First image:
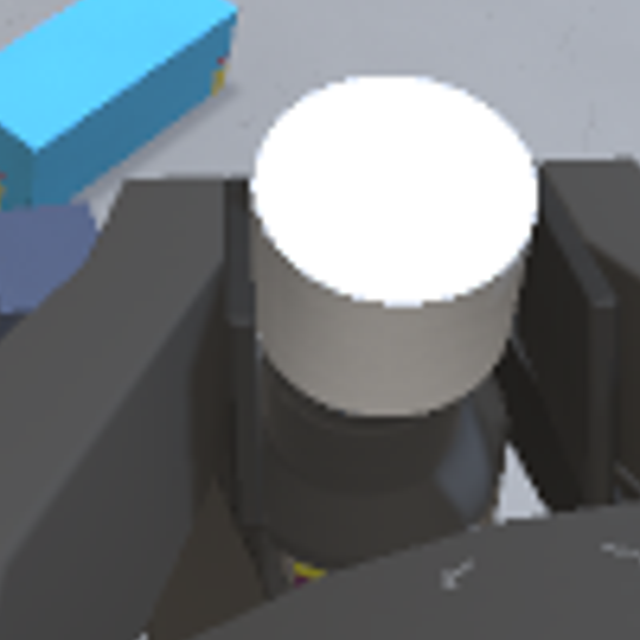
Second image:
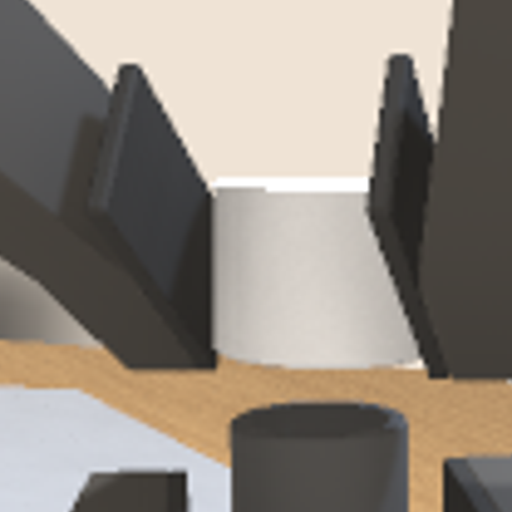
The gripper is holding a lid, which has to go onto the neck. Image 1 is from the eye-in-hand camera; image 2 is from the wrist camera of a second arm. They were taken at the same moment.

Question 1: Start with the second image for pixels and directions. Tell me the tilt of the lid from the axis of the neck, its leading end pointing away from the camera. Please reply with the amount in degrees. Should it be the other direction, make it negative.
0
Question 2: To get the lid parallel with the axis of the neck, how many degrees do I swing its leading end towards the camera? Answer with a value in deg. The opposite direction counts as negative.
0
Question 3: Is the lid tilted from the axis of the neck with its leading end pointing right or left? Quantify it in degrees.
left, 2 degrees
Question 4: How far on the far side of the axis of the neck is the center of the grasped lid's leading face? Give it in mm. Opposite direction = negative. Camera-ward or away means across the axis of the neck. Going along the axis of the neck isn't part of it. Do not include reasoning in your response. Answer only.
-1.7
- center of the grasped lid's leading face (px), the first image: (382, 303)
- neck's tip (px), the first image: (366, 339)
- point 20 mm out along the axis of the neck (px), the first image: (372, 227)
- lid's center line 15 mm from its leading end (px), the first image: (392, 214)
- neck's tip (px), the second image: (318, 418)
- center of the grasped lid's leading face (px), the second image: (323, 349)
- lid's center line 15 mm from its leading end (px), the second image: (324, 224)
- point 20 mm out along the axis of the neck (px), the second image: (314, 255)
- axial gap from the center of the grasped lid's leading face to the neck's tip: 8.9 mm
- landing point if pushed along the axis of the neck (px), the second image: (325, 421)
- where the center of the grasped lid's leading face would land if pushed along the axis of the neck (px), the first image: (378, 350)
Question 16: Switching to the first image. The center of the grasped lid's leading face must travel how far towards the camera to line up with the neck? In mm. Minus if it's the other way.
-1.2
